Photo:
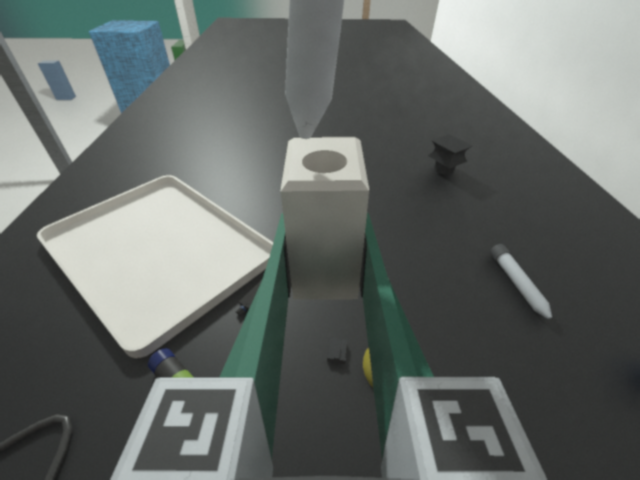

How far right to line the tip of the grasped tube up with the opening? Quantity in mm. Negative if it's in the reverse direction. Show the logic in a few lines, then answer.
Tip at [304, 137], opening at [324, 161]
Gap along the axis ≈ 6.3 mm
Pushed straight in, it lands at [305, 156]
Its miss has a component of 18.6 px left
Scale that way ≈ 3.32 px/mm
Offset = 18.6 / 3.32 = 5.6 mm
Final answer: 5.6
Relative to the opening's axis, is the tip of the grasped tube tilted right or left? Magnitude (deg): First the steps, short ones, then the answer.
Tip at [304, 137]
30 mm back along its center line: [315, 13]
If it were straight, that would be at [298, 14]
The difference has a component of 16.9 px right
At about 4.29 px/mm, that's 16.9 / 4.29 = 3.9 mm
Its tail end leans asin(3.9 / 30) = 7° that way, so its tip points left
Final answer: left, 7°
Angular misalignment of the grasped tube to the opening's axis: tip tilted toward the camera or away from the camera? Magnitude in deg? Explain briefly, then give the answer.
If it were straight, the grasped tube would be seen about 64° from end-on
It's seen about 70° from end-on
Its tail end leans 70 - 64 = 6° away from the camera, so its tip points toward the camera
Final answer: toward, 6°
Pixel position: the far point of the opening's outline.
[323, 150]
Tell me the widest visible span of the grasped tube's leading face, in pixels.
11 px
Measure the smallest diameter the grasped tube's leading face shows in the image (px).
4 px
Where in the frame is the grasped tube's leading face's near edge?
[304, 139]
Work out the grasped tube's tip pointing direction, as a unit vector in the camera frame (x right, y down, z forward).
[-0.11, 0.79, 0.60]
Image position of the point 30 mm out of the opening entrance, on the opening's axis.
[323, 47]
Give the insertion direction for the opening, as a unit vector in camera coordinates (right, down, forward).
[0.02, 0.73, 0.68]
